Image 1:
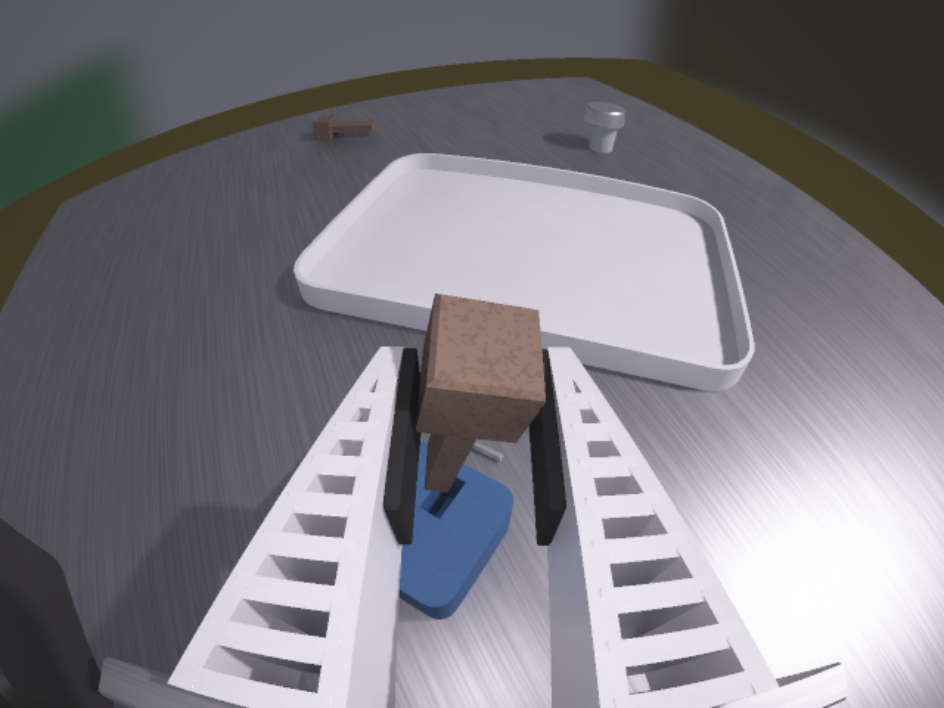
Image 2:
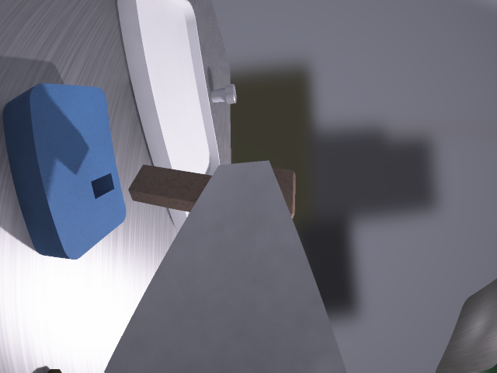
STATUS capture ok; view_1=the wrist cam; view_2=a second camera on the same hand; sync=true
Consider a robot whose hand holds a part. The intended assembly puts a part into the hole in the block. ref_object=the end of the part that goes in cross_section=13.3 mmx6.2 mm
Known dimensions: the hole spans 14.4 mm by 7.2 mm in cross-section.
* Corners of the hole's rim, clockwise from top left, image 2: (90, 181), (111, 172), (114, 188), (95, 199)
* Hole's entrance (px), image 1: (442, 494)
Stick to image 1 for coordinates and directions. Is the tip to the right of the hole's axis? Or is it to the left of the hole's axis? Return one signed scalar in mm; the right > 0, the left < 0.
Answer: -0.5
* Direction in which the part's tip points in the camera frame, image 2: [-0.99, -0.16, 0.03]
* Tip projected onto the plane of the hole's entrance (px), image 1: (441, 496)
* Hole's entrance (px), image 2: (103, 185)
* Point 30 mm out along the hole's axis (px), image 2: (165, 178)
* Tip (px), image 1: (437, 468)
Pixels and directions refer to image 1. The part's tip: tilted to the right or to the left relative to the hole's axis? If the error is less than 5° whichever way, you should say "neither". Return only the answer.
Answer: Left
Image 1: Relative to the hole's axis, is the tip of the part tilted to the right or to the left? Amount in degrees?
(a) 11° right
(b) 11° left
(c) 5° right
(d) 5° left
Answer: b
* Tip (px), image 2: (137, 182)
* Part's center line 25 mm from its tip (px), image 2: (198, 193)
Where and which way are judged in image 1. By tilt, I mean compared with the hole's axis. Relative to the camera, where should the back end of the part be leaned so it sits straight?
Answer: Away from the camera
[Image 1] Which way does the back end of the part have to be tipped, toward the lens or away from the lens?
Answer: Away from the lens
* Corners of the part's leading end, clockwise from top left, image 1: (427, 444), (449, 446), (447, 492), (424, 490)
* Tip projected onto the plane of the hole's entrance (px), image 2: (102, 185)
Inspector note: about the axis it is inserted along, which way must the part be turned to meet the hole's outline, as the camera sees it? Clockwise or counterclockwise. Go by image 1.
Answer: clockwise
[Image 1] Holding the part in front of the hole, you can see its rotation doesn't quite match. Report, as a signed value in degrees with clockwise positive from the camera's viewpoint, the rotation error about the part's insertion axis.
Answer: -31 degrees
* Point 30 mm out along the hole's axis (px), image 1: (435, 442)
